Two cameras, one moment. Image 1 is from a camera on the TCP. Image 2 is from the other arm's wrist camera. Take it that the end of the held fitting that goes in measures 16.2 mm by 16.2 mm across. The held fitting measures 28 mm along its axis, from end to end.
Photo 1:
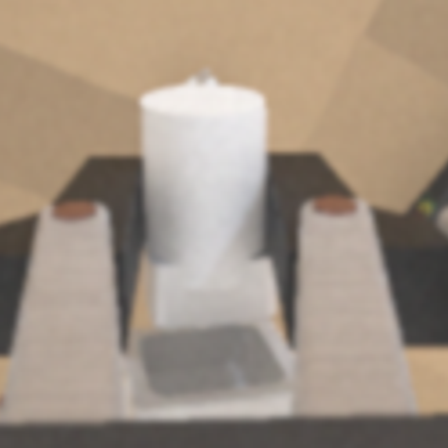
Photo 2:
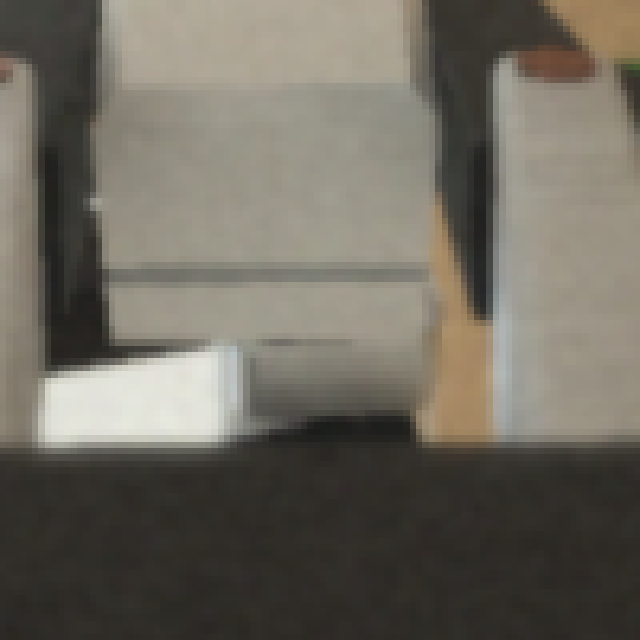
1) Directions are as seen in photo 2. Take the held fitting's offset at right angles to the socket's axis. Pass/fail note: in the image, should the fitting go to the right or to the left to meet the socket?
To the left

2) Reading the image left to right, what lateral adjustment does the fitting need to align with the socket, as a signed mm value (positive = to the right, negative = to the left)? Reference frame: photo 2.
-5.0 mm

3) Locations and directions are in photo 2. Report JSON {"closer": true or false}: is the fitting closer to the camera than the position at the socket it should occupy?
{"closer": false}
